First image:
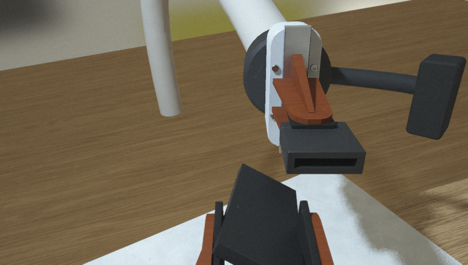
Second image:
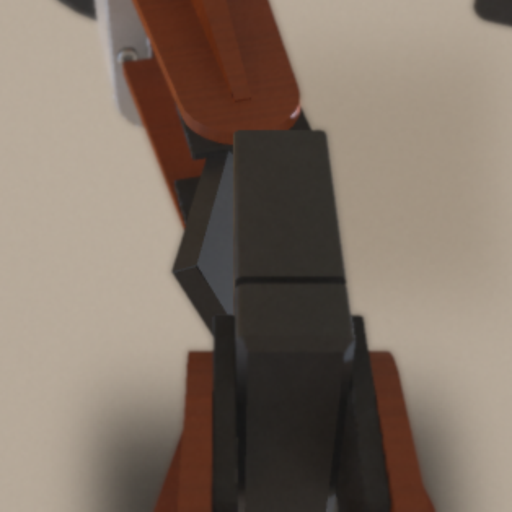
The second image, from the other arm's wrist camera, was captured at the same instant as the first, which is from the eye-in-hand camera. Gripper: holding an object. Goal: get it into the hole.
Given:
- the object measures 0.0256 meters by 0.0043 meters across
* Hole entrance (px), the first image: [325, 163]
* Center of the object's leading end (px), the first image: [266, 180]
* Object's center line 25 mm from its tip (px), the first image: [264, 209]
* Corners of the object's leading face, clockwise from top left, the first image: [242, 162], [295, 190], [290, 198], [238, 171]
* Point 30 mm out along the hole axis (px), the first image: [344, 208]
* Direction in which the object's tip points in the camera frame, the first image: [0.14, -0.28, 0.95]
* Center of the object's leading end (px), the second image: [222, 331]
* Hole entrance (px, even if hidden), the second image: [276, 224]
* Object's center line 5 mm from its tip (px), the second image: [227, 308]
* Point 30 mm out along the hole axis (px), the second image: [267, 88]
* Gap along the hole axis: 2.4 mm
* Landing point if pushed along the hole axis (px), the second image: [222, 344]
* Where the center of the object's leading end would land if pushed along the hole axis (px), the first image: [266, 177]

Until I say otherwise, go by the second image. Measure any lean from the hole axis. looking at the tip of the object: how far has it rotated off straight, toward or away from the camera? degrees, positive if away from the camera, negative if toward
-6°

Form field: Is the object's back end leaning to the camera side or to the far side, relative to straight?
The back end leans 6° to the far side.

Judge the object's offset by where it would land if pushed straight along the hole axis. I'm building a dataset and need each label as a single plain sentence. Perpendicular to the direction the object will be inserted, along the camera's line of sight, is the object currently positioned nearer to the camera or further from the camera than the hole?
It is positioned further from the camera.

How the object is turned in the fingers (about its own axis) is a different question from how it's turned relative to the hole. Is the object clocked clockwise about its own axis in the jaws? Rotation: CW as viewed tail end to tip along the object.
Yes

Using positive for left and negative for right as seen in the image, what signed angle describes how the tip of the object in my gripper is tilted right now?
9°

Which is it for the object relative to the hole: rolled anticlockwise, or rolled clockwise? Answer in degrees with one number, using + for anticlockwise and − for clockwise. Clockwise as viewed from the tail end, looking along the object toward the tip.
-27

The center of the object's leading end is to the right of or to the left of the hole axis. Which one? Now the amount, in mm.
7.9 mm left

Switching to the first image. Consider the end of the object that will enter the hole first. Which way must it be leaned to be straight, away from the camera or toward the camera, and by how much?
Toward the camera, 11°

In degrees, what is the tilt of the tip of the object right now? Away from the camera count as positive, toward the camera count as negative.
+11°
